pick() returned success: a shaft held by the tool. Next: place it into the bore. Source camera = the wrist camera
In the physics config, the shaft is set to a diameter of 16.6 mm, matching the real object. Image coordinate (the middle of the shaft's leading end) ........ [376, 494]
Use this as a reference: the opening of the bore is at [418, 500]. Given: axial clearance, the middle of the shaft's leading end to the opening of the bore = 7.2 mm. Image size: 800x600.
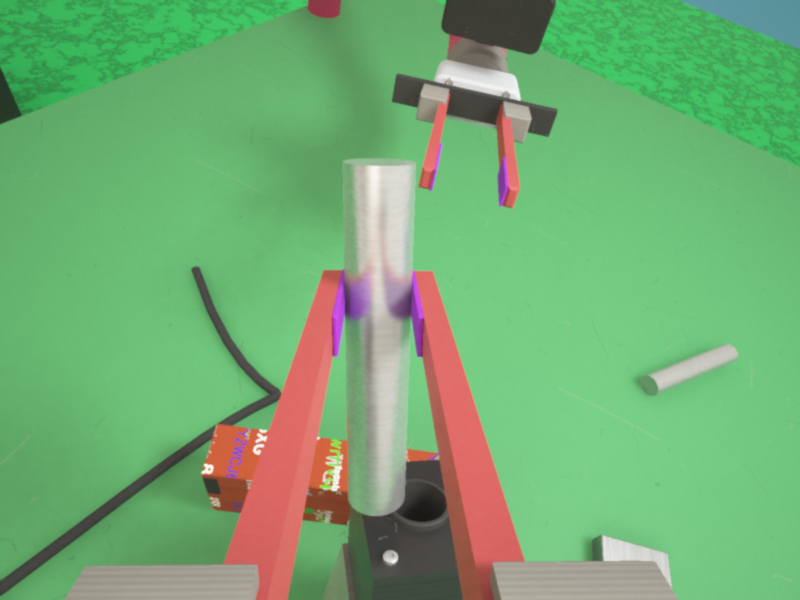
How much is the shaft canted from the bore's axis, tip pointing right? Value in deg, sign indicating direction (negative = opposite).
4
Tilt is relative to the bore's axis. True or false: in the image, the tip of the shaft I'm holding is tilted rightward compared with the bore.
True
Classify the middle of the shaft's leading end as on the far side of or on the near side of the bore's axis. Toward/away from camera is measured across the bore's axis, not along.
near side
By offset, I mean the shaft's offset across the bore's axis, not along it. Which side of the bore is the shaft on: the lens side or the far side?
the lens side
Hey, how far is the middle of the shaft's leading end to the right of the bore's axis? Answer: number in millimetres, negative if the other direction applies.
-13
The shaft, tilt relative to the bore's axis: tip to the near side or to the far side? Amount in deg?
far side, 1°
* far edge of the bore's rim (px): [419, 481]
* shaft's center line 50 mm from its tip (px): [377, 338]
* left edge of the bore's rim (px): [390, 496]
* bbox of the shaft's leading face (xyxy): [347, 475, 404, 516]
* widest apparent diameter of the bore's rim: 57 px
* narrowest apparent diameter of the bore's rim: 40 px
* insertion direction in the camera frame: [-0.08, 0.94, 0.34]
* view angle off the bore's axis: 49°
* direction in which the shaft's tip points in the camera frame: [-0.02, 0.94, 0.35]
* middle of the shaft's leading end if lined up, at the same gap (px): [420, 481]
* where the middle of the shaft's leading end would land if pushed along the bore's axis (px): [374, 514]
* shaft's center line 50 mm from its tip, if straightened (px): [389, 337]
